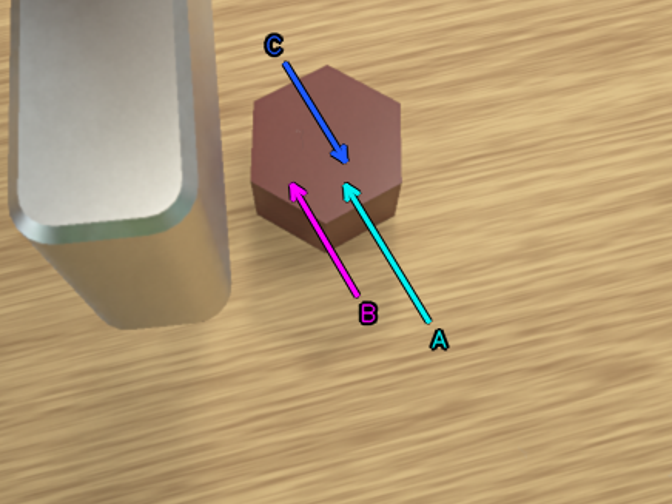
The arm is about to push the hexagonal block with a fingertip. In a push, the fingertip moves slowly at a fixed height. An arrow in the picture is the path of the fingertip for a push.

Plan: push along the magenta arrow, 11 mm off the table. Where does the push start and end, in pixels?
From (357, 295) to (292, 185)

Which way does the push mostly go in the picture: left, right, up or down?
up

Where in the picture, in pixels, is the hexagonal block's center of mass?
(326, 160)

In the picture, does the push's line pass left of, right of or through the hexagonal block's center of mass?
Left of it

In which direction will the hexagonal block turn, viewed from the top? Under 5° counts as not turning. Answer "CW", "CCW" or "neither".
CW
